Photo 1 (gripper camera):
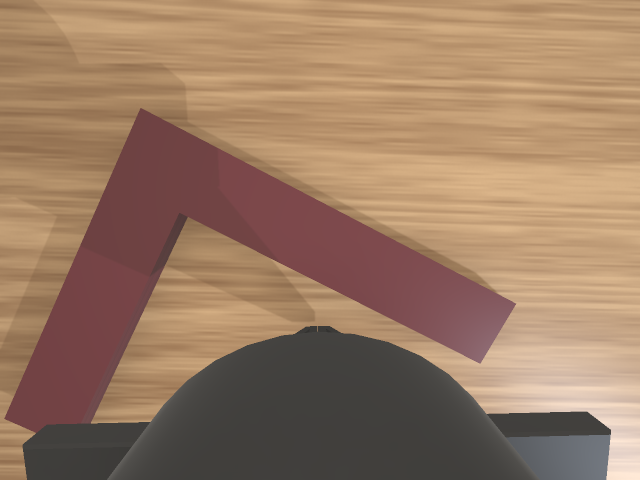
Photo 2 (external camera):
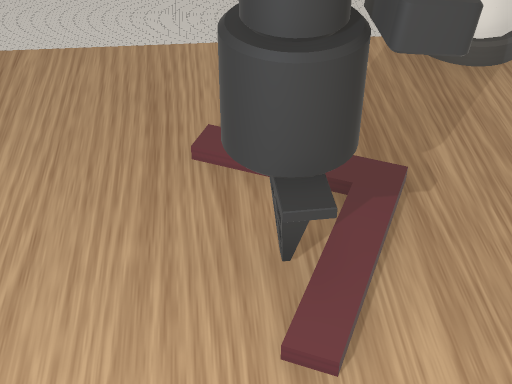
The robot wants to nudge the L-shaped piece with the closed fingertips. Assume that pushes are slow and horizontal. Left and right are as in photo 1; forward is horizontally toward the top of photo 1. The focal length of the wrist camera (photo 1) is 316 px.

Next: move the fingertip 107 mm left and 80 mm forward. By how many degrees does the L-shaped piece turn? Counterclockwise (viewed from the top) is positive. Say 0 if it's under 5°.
0

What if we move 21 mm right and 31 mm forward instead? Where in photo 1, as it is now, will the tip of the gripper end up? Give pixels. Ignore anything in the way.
(371, 256)

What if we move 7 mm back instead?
(318, 347)
